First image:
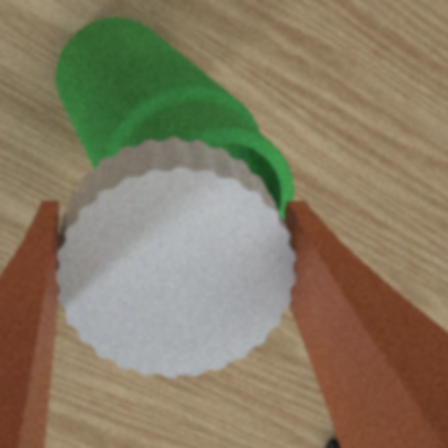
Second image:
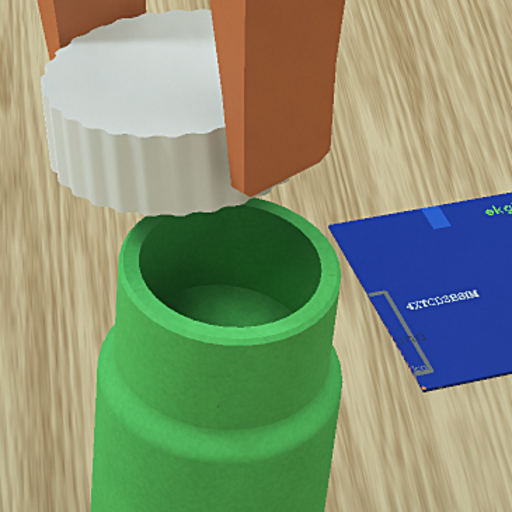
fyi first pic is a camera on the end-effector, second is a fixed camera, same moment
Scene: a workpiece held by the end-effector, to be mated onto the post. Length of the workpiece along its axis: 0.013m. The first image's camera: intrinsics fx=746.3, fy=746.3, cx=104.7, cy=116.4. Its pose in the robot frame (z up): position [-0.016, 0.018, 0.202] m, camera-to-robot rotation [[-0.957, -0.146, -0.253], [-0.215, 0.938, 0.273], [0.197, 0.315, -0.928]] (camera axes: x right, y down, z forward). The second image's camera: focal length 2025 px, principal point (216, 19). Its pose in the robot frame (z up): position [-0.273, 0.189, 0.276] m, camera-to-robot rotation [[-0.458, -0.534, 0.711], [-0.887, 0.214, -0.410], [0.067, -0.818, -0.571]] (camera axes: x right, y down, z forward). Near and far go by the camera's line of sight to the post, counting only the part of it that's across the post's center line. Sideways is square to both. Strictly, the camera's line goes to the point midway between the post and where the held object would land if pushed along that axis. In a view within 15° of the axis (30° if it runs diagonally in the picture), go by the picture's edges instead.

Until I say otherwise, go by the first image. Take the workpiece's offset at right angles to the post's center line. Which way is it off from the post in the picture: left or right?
Left

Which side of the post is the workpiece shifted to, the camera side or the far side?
The camera side, 8 mm.

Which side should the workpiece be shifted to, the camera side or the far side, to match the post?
The far side, 8 mm.

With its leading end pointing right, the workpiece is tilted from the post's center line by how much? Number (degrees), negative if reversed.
+10

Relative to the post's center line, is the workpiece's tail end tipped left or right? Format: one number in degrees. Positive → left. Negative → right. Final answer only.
+10
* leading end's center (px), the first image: (169, 240)
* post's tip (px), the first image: (217, 206)
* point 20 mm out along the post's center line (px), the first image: (255, 255)
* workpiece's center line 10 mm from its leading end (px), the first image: (174, 269)
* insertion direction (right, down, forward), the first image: [-0.20, -0.32, 0.93]
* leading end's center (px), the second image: (181, 145)
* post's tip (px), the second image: (230, 263)
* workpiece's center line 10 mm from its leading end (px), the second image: (176, 86)
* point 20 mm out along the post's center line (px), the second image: (240, 158)
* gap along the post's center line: 13 mm
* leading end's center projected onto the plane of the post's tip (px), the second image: (176, 211)
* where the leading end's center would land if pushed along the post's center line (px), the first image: (150, 209)
